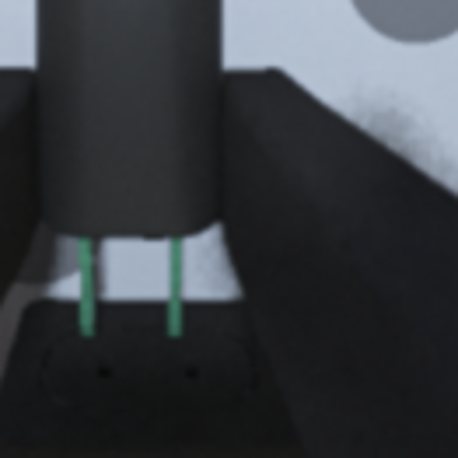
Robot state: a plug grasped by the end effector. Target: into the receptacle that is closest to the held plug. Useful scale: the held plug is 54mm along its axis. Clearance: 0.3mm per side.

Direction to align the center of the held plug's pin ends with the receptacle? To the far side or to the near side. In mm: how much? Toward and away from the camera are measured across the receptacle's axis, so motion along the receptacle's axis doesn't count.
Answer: 3 mm to the near side
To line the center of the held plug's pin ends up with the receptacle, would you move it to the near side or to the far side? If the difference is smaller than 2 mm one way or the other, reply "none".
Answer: near side
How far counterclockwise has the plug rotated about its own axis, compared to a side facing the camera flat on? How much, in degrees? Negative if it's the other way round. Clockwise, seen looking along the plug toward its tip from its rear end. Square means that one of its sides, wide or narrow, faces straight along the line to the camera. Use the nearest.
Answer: -1.6
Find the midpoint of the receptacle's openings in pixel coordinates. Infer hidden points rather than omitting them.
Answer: (148, 366)
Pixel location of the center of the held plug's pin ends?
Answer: (131, 327)
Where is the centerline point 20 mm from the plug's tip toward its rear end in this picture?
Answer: (130, 205)
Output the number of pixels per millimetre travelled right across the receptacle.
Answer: 6.9
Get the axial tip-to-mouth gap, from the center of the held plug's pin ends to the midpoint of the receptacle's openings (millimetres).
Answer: 5
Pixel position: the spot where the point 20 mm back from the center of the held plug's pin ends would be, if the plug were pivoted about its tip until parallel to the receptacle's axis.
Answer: (130, 205)
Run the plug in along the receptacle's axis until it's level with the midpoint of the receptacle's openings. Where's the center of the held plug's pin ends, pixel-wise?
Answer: (131, 356)
